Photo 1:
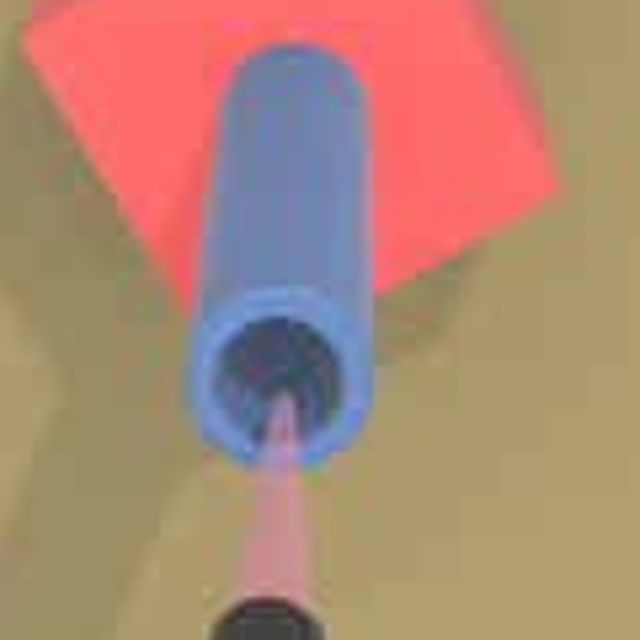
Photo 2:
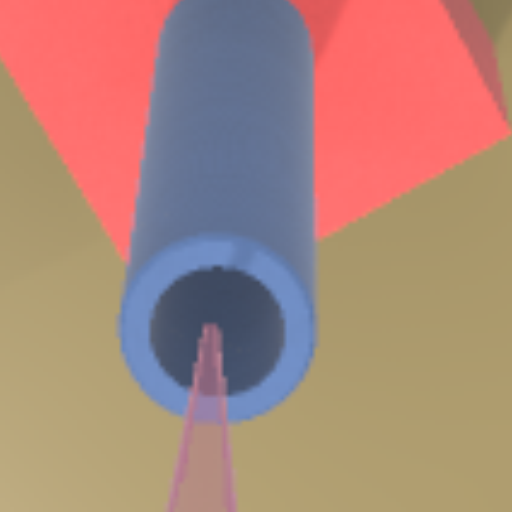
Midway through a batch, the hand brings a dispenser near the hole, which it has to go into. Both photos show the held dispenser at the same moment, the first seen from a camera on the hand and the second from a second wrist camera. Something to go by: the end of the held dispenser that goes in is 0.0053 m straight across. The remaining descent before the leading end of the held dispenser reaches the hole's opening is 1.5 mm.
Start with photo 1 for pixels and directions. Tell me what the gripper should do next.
It's lined up and straight, so slide it straight in.
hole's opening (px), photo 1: (279, 381)
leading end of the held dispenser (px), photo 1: (284, 398)
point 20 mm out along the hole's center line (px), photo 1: (273, 484)
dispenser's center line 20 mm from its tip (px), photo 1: (277, 505)
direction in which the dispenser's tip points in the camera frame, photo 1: [0.01, -0.54, 0.84]
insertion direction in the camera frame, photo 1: [0.01, -0.53, 0.85]
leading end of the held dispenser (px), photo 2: (211, 330)
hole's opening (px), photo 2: (217, 332)
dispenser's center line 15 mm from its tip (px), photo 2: (207, 407)
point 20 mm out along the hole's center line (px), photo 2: (210, 439)
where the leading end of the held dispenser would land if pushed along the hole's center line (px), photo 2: (211, 322)
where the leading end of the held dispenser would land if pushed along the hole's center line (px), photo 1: (284, 391)
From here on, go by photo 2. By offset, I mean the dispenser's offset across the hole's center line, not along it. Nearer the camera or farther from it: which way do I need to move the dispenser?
Farther from it.
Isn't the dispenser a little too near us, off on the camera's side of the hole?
Yes
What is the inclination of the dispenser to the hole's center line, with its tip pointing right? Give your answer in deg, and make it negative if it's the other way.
0
